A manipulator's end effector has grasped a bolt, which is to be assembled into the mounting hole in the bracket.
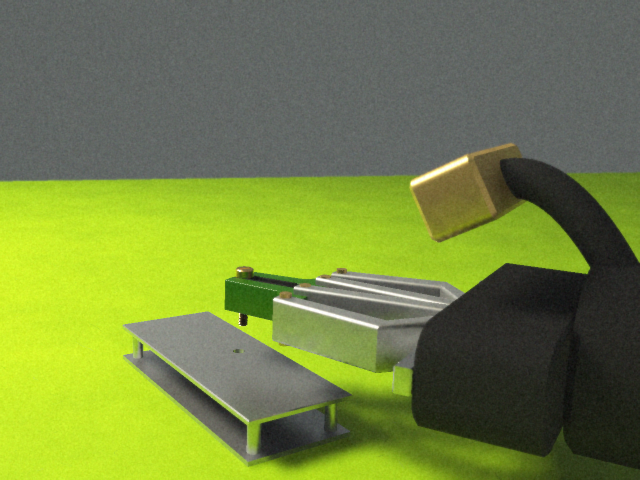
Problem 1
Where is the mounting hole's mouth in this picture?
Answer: [239, 351]
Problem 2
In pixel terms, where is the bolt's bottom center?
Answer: [243, 324]
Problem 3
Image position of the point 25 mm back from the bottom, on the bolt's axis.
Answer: [244, 268]
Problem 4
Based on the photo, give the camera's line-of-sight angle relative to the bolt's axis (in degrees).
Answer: 69°
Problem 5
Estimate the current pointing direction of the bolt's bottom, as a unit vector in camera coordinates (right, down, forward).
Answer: [-0.05, 0.97, 0.24]
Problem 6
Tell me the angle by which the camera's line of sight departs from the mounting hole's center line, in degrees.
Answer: 70°
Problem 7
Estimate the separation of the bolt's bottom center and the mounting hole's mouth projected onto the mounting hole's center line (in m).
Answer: 0.012 m
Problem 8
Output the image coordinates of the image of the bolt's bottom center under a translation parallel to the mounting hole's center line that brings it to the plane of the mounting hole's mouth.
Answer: [242, 351]
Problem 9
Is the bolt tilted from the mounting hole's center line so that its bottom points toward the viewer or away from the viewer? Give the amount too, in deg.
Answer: away, 2°
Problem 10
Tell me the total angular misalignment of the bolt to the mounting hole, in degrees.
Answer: 2°
